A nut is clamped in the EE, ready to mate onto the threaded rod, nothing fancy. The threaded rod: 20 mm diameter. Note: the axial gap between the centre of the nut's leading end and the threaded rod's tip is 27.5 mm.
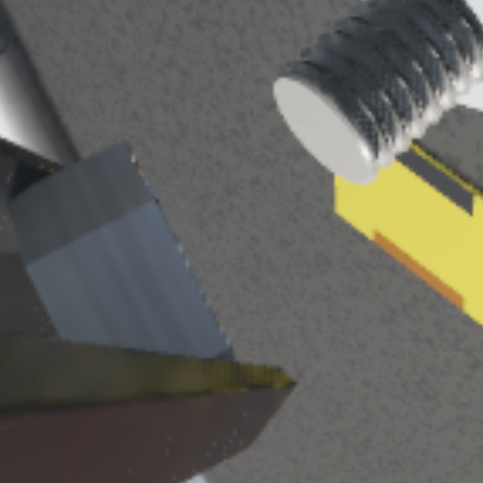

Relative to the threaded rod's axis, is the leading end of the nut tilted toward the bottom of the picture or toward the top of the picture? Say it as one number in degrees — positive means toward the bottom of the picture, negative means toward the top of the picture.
16
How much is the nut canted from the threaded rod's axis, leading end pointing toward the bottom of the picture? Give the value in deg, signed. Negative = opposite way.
16
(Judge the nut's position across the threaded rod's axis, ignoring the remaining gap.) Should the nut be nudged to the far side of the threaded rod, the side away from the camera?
Yes
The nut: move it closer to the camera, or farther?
Farther
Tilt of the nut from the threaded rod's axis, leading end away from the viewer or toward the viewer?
toward
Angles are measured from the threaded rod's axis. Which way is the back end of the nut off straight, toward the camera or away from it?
Away from the camera, by 10°.
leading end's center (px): (189, 273)
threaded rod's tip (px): (320, 131)
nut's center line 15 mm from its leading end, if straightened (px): (104, 356)
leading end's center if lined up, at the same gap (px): (173, 268)
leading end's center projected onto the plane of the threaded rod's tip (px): (340, 132)
